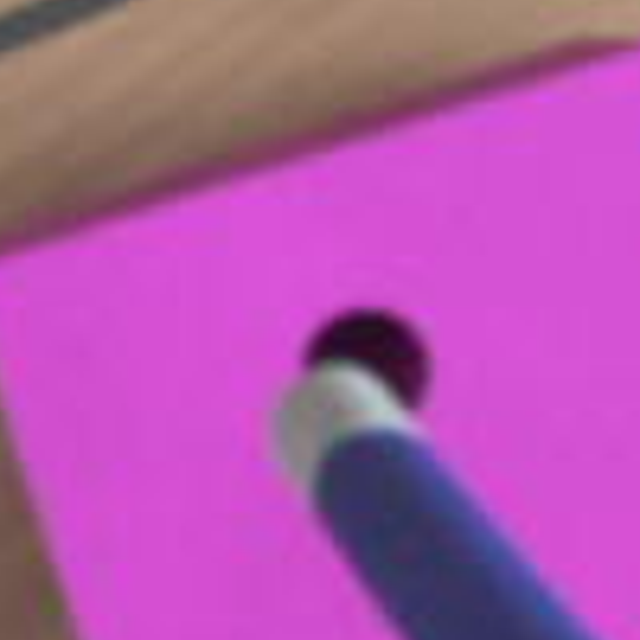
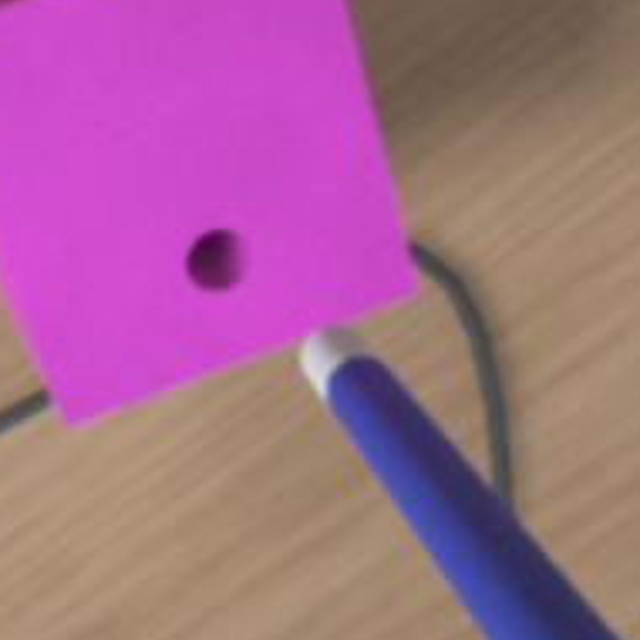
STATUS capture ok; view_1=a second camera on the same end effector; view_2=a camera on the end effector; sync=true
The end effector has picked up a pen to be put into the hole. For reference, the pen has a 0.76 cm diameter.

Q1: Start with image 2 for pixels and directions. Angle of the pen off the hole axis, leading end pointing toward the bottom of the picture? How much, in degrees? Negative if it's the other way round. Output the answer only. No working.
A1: 8
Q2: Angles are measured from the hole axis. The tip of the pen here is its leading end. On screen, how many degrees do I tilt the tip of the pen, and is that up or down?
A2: 8°, up
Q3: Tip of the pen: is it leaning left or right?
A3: Right.
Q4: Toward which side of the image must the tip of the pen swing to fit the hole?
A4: Left
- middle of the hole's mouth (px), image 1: (366, 369)
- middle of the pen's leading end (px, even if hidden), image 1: (326, 423)
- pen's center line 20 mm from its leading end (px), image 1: (401, 520)
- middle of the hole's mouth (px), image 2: (218, 260)
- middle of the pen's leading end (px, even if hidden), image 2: (332, 353)
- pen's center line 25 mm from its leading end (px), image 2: (383, 420)
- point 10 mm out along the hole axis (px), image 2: (241, 288)
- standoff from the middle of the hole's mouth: 31 mm
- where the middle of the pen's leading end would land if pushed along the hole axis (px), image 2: (248, 257)
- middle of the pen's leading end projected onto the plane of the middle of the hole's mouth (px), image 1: (305, 370)
